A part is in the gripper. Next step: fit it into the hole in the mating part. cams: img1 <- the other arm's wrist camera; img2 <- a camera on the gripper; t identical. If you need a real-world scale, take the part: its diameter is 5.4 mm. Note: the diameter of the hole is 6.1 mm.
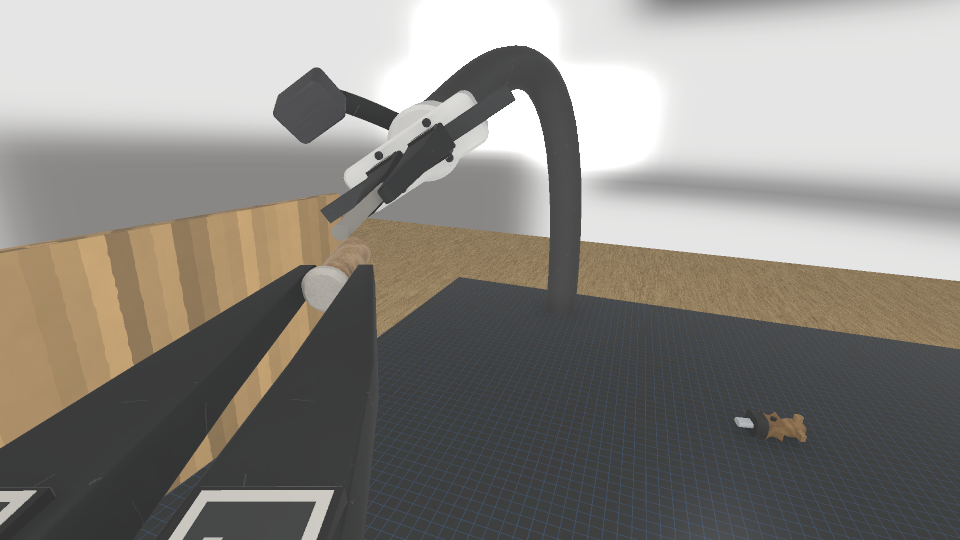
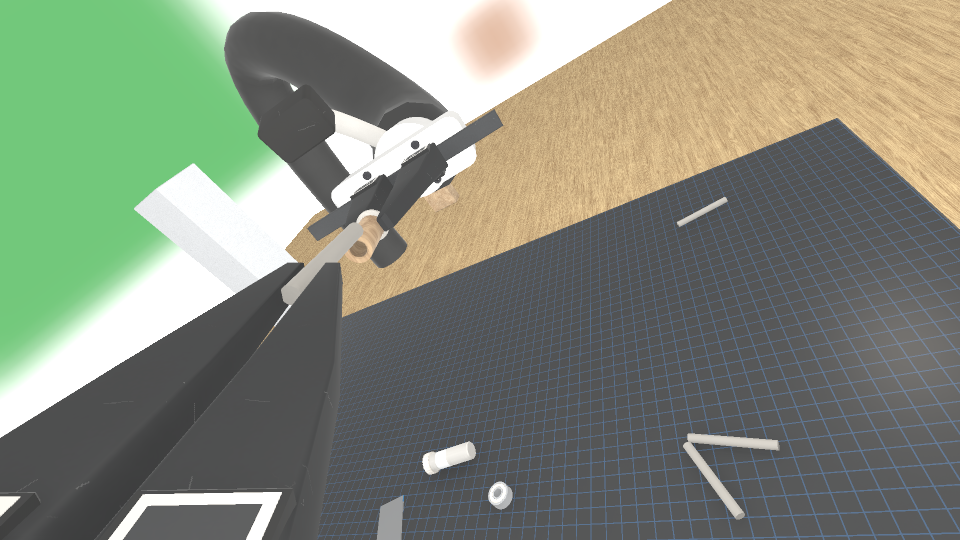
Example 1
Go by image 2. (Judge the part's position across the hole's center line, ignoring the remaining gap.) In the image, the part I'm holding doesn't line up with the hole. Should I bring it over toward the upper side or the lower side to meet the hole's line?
lower
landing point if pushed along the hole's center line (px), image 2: (355, 229)
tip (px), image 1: (339, 232)
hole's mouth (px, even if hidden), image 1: (354, 252)
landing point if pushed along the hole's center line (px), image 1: (339, 233)
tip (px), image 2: (355, 230)
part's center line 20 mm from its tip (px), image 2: (333, 252)
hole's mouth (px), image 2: (358, 249)
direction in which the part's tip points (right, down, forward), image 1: [-0.10, 0.45, -0.89]
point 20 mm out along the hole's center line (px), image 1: (369, 231)
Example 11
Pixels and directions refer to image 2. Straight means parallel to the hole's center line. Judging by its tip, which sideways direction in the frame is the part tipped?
Right
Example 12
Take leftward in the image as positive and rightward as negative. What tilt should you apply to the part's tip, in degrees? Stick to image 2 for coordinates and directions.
6°
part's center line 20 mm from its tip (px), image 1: (361, 211)
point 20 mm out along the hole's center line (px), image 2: (343, 273)
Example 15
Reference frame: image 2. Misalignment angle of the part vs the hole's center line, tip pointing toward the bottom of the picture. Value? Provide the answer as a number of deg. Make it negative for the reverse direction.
0
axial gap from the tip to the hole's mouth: 0.4 mm
